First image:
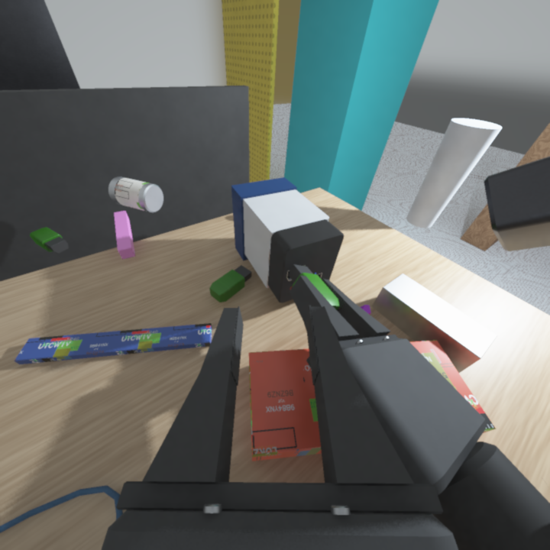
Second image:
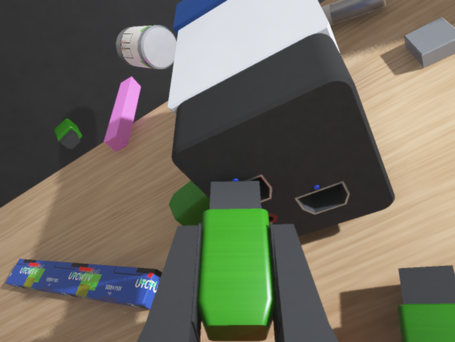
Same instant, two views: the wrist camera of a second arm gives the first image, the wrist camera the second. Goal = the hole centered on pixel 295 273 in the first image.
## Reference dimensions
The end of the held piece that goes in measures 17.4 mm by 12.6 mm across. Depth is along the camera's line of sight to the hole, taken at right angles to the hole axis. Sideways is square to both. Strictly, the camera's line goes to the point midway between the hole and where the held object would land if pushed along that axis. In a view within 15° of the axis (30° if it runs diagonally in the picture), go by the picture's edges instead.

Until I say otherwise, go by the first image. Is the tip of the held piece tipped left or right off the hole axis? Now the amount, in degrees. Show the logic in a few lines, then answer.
Tip at (296,270)
10 mm back along its center line: (302,277)
If it were straight, that would be at (302,277)
The difference has a component of 0.2 px left
At about 1.13 px/mm, that's 0.2 / 1.13 = 0.2 mm
Its rear end leans asin(0.2 / 10) = 1° that way, so its tip points right
Answer: right, 1°
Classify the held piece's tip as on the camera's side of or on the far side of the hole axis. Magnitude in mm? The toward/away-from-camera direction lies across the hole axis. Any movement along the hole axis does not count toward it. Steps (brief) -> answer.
The first image: tip at (296,270), hole at (295,273)
The second image: tip at (235,192), hole at (247,194)
Let g be the gap along the axis, d the offset away from the first image's camera, and s the offset to the right in the first image
s ≈ 2.5 mm
In the first image it looks -1.4 mm out along the axis: 0.83 g + 0.56 d = -1.4
In the second image it looks -4.4 mm across the axis (right is positive): 0.85 d + 0.53 s = -4.4
Solving: g = 2.9 mm, d = -6.7 mm
Answer: camera's side, 6.7 mm
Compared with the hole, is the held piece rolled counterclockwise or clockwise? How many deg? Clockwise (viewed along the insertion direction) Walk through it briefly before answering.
Across its tip, its midline runs from (293,276) to (300,265)
Matched to the hole, that would run from (296,275) to (297,265)
So it's rolled about 28° clockwise
Answer: clockwise, 28°
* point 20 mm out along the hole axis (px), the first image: (307,288)
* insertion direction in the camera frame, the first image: [-0.44, -0.64, 0.63]
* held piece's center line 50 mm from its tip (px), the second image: (236,333)
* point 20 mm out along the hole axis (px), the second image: (251,238)
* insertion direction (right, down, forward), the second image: [-0.03, -0.74, 0.68]
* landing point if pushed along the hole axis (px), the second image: (235,185)
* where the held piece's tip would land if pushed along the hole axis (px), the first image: (295,268)
